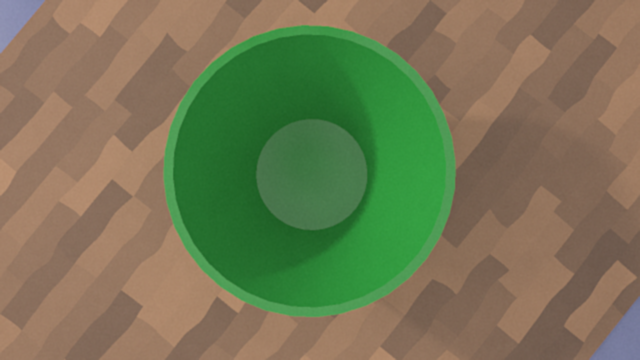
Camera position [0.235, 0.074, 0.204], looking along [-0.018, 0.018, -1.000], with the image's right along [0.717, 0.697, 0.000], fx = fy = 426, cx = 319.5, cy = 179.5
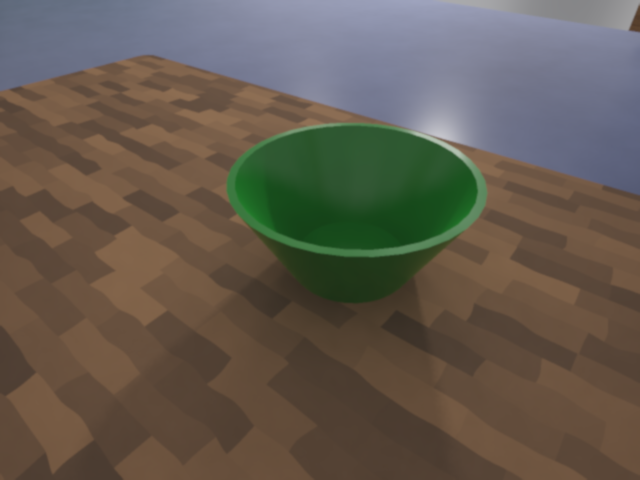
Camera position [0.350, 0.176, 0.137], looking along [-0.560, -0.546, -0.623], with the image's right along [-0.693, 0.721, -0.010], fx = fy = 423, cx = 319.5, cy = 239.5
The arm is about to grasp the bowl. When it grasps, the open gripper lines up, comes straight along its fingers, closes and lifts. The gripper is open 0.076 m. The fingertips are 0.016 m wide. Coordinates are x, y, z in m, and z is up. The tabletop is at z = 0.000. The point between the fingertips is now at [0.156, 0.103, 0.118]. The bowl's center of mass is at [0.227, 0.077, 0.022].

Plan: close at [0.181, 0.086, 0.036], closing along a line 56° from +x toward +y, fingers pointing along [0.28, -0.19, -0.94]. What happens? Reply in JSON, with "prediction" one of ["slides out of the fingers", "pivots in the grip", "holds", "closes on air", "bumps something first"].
{"prediction": "bumps something first"}
